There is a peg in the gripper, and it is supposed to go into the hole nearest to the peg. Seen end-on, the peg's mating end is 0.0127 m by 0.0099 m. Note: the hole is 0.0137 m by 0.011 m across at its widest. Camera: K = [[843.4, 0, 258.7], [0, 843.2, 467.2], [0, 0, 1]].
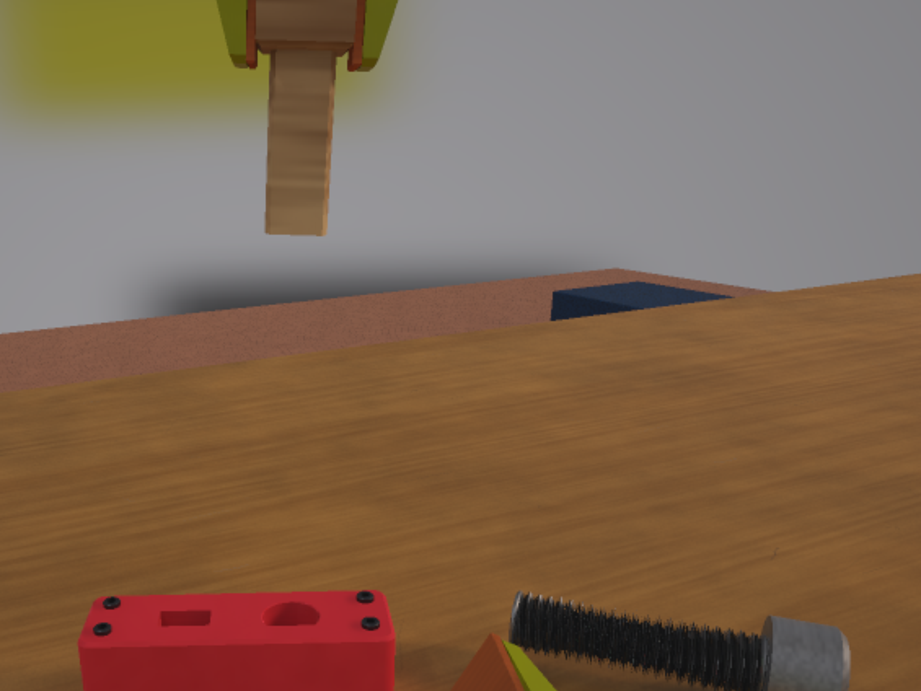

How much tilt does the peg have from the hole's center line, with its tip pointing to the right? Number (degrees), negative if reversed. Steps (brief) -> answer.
Tip at x=295, y=233
30 mm back along its center line: x=302, y=70
If it were straight, that would be at x=292, y=71
The difference has a component of 9.8 px to the right
At about 5.25 px/mm, that's 9.8 / 5.25 = 1.9 mm
Its top leans asin(1.9 / 30) = 4° that way, so its tip points to the left
=> -4
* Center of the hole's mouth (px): x=290, y=615
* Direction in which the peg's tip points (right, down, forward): [-0.03, 0.93, 0.36]
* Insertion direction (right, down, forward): [0.03, 0.93, 0.36]
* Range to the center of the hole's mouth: 20.7 cm
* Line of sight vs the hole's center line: 59°
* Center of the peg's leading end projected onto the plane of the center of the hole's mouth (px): x=302, y=615
